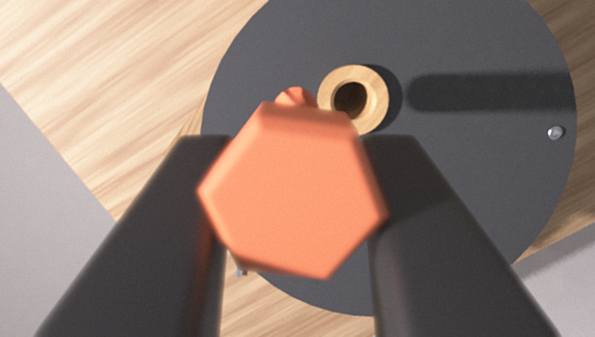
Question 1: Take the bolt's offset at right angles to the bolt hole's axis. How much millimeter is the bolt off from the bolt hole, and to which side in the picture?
18.1 mm to the left
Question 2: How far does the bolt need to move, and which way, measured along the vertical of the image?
1.2 mm toward the bottom
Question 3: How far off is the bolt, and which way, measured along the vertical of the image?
1.2 mm toward the top
